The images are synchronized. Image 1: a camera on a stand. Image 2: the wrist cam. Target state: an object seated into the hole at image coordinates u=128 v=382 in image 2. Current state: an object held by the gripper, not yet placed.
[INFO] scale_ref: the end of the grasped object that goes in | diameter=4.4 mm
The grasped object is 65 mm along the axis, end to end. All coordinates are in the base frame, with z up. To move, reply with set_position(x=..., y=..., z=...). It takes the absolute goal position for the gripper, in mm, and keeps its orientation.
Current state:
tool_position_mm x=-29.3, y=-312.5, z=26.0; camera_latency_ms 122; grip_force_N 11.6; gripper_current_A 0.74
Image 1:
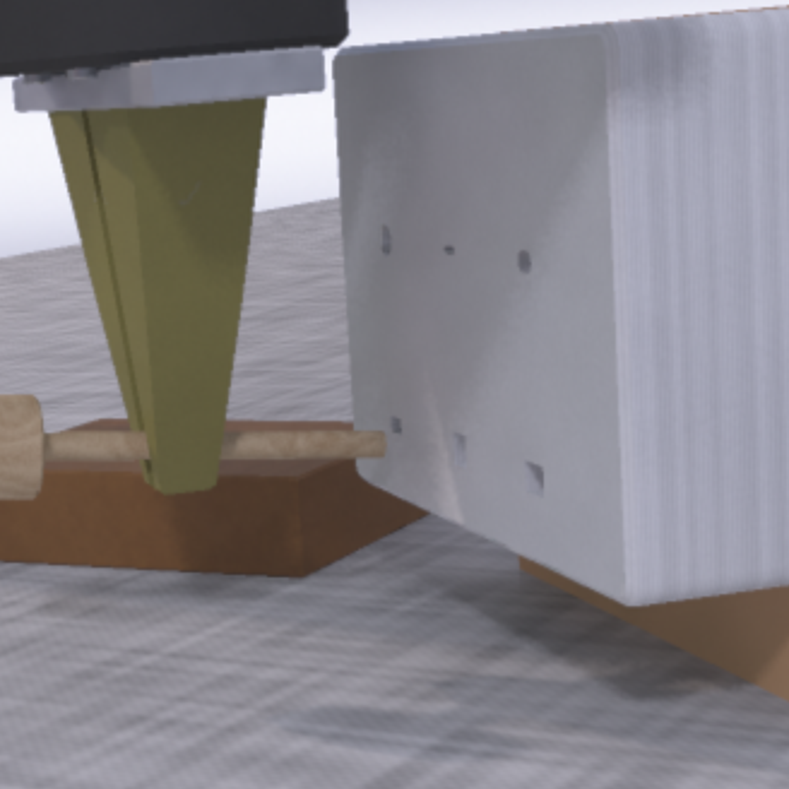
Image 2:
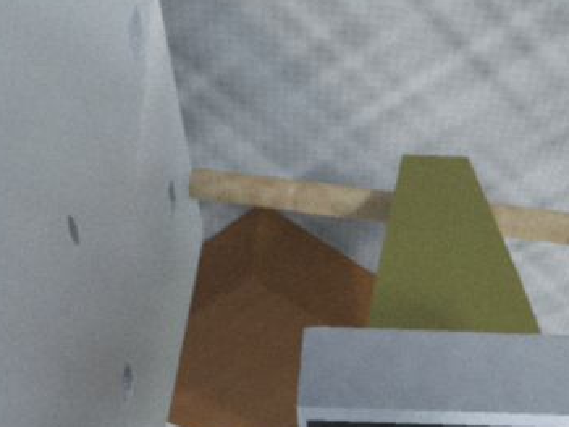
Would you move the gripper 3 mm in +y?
set_position(x=-29.3, y=-309.5, z=26.0)
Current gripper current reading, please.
0.74 A
